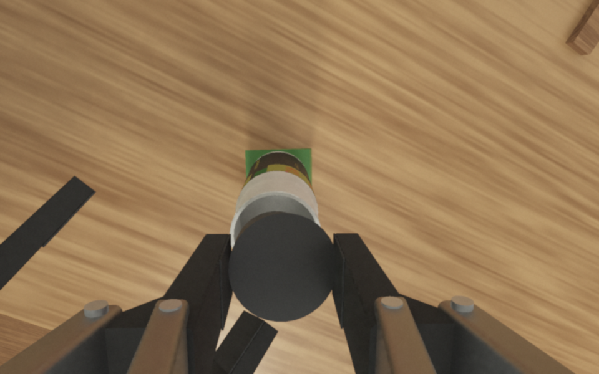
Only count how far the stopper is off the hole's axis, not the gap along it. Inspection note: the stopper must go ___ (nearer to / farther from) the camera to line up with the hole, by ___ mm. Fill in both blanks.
Nearer to, 2 mm
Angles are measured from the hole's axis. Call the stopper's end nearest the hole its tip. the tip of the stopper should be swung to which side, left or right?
right
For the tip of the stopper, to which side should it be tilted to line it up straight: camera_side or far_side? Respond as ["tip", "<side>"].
["tip", "camera_side"]
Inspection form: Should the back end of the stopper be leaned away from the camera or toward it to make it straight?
The back end should be leaned 10° away from the camera.
